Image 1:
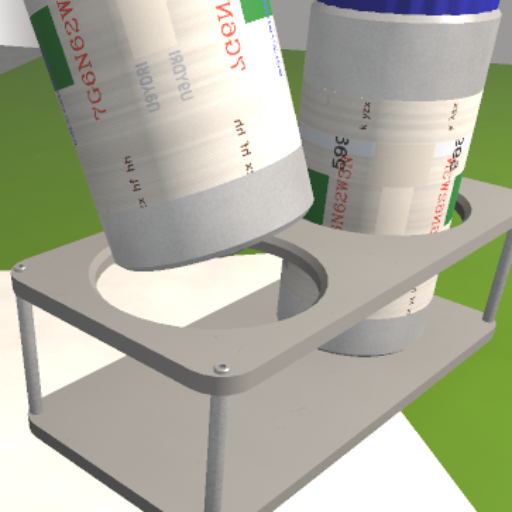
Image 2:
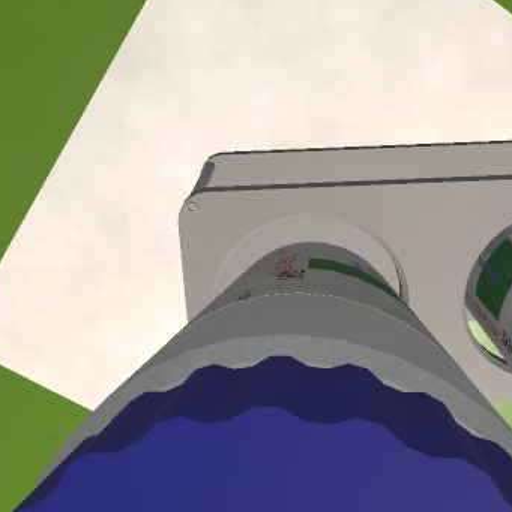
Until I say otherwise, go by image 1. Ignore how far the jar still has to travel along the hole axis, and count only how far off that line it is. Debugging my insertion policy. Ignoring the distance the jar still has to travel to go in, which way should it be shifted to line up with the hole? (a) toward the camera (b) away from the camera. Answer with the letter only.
b

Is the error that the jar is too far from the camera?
No

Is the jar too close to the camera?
Yes.

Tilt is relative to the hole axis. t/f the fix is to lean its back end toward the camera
true

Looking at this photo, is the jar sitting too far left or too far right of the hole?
It's sitting too far right.

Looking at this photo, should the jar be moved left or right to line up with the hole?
It should be moved left.

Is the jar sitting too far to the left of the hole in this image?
No

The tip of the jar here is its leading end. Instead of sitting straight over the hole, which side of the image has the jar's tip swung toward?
Right

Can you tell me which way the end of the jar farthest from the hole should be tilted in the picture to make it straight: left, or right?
Right

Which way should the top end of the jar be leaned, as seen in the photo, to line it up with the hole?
Right
